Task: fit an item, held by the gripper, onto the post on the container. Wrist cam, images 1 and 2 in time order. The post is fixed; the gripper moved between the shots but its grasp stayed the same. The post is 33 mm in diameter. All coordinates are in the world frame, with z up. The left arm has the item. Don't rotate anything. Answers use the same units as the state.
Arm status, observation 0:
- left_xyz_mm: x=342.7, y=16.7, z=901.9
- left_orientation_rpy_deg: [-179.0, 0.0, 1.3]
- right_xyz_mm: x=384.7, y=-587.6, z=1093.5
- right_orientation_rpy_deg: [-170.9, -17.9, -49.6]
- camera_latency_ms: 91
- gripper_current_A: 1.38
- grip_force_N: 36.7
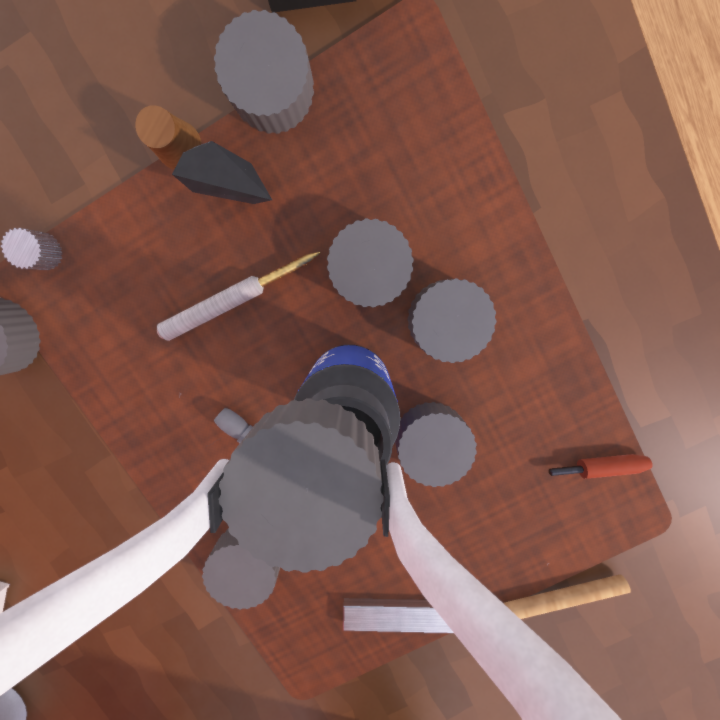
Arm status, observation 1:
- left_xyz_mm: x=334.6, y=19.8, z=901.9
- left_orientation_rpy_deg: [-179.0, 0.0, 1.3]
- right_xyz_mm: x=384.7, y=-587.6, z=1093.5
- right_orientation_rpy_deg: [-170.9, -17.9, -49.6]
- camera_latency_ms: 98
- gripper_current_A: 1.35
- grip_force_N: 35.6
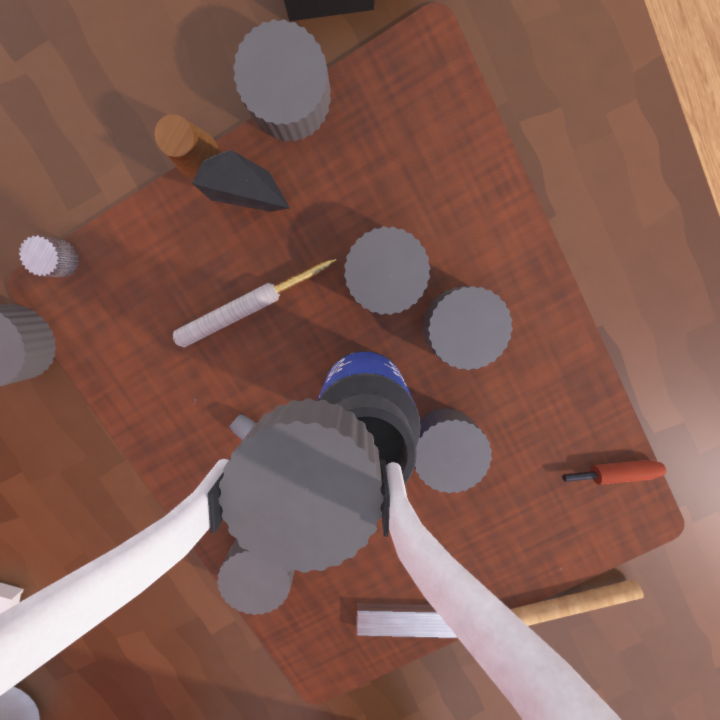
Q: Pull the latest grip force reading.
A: 35.6 N
